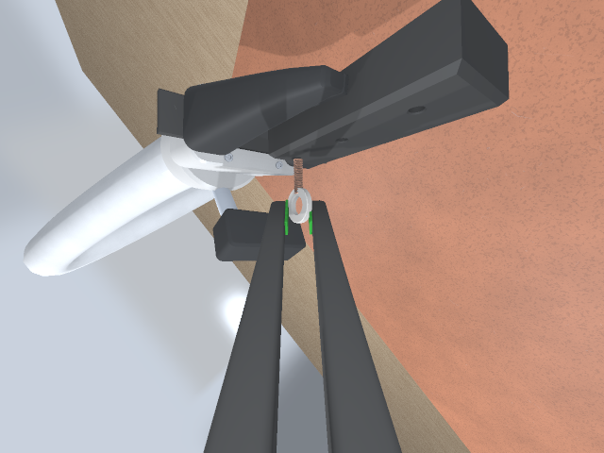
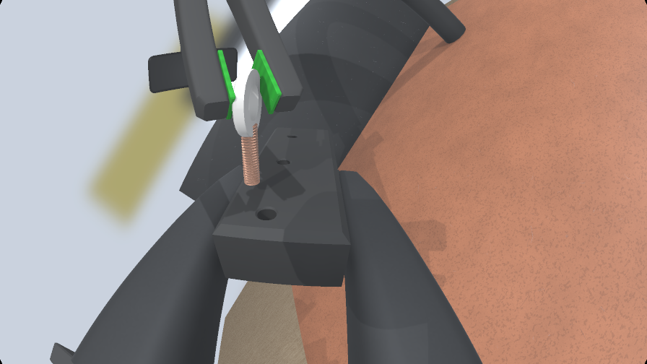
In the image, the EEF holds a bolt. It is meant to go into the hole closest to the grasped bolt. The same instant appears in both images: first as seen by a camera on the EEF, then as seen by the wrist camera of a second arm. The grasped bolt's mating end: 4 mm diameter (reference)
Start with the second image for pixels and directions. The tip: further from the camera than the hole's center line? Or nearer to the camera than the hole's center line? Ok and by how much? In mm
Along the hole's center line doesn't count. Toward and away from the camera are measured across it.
9.1 mm further

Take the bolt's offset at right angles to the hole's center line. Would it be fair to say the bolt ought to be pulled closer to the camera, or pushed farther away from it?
pulled

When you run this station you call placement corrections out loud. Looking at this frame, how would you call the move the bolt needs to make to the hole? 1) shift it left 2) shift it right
2

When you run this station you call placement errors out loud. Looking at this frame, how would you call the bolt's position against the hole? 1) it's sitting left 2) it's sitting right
1
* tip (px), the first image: [298, 159]
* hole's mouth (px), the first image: [296, 158]
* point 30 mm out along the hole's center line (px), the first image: [297, 224]
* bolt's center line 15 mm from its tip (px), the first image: [298, 195]
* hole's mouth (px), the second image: [266, 213]
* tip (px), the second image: [252, 182]
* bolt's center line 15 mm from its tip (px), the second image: [249, 121]
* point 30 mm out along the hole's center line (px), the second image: [263, 66]
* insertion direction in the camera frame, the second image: [-0.08, 0.88, 0.47]
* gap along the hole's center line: 3.0 mm
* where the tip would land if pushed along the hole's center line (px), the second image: [253, 192]
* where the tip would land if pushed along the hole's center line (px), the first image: [298, 152]
